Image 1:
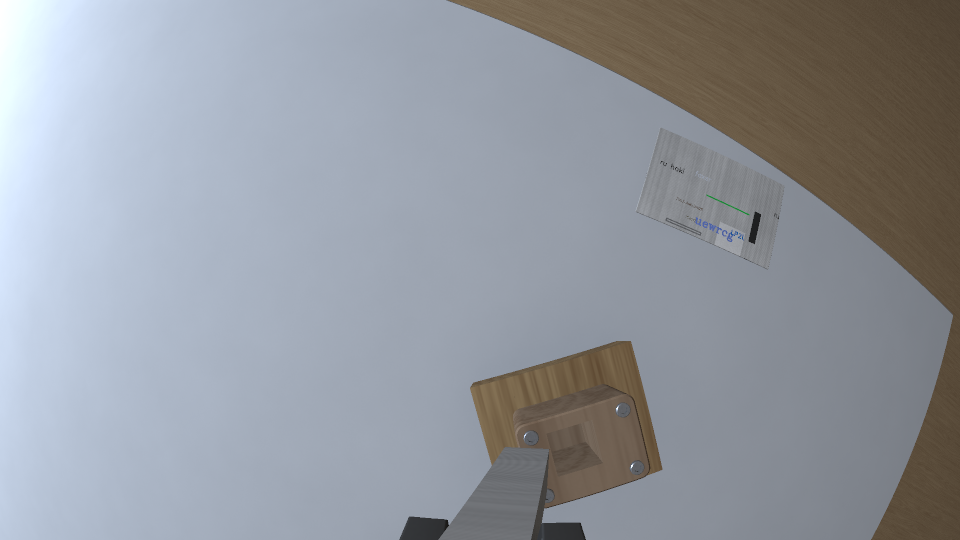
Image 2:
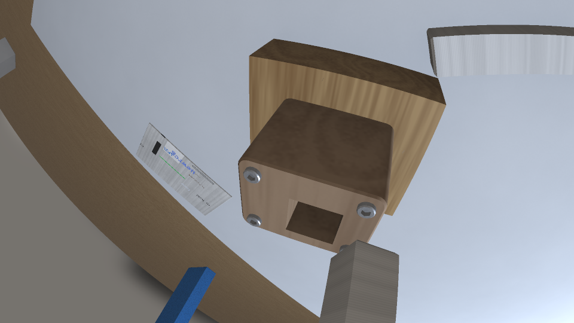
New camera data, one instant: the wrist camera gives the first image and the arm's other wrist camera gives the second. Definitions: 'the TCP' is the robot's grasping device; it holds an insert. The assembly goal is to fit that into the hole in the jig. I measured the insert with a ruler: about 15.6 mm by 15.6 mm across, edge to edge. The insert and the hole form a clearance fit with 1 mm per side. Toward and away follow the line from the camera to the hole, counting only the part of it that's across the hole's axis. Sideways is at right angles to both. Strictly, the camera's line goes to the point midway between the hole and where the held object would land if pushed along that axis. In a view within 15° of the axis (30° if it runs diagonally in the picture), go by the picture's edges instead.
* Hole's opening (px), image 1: [575, 448]
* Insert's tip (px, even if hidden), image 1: [526, 468]
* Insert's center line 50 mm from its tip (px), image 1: [508, 514]
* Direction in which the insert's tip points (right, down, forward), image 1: [0.18, 0.18, 0.97]
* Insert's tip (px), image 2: [364, 254]
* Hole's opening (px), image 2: [312, 223]
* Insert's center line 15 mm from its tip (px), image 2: [359, 299]
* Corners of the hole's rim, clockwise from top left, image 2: [289, 198], [343, 215], [332, 244], [285, 229]
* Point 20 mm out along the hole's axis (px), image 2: [292, 275]
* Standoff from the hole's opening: 6.0 mm
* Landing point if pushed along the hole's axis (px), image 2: [367, 239]
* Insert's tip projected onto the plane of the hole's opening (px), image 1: [525, 464]
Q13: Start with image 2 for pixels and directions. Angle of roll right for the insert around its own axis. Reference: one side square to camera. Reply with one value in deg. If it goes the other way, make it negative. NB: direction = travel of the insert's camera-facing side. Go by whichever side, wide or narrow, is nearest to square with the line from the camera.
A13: 30.8
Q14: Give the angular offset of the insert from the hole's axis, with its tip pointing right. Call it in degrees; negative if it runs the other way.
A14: -6.7
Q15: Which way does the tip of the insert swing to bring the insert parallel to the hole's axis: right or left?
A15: Right
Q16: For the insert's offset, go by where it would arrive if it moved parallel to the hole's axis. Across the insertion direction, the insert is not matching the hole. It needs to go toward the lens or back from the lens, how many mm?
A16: Toward the lens, 0.6 mm.
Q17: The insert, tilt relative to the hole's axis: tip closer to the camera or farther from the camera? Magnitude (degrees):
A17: Closer, 4.7 degrees
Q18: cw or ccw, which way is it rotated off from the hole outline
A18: cw
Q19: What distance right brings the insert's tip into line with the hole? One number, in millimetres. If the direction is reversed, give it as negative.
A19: -19.0
